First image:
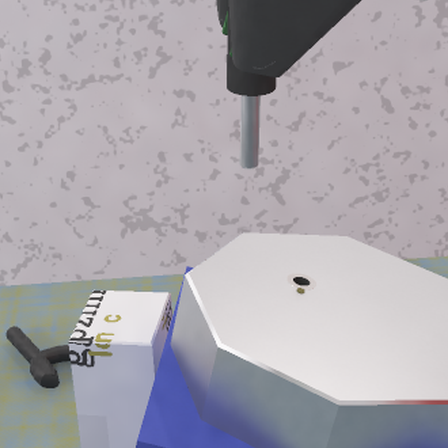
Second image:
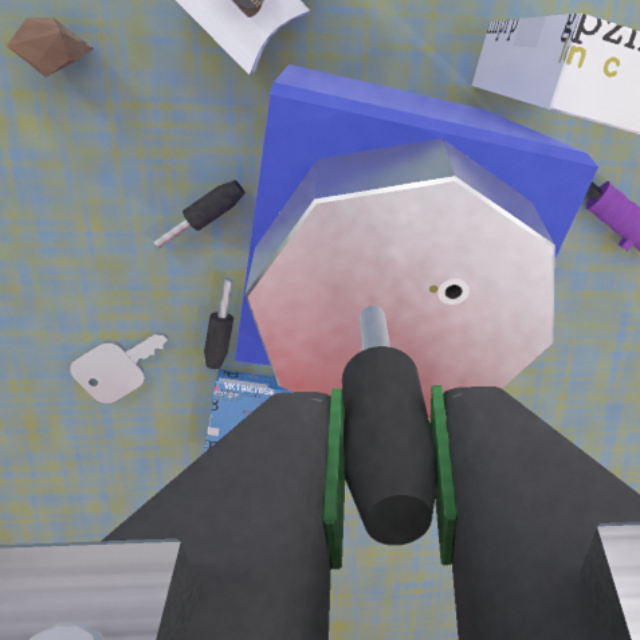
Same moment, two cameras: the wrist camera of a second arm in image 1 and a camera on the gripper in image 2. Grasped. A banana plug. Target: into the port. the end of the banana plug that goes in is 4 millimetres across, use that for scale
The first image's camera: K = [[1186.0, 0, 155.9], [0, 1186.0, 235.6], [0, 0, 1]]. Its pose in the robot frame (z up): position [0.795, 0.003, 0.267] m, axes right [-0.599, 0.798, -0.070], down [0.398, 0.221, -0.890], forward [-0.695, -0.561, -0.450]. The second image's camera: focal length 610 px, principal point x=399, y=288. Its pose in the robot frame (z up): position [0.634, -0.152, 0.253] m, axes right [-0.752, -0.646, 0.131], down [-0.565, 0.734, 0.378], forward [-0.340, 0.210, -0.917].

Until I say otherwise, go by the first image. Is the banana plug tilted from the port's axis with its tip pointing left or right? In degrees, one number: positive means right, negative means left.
10.2

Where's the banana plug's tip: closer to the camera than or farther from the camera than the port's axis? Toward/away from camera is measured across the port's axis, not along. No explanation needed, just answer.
Closer

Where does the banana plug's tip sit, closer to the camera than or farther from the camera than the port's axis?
Closer
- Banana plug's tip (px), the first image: x=248, y=166
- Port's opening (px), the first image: x=301, y=281
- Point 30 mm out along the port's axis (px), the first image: x=330, y=173
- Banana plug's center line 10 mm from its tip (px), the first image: x=250, y=123
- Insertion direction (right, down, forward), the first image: [-0.17, 0.86, 0.48]
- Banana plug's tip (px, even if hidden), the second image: x=372, y=315
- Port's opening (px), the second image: x=453, y=291
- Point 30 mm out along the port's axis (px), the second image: x=475, y=382
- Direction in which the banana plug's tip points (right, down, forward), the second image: [-0.10, -0.43, 0.90]
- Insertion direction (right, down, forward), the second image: [-0.07, -0.58, 0.81]
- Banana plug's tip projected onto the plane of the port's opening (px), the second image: x=365, y=201
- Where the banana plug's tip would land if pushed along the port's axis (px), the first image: x=214, y=317
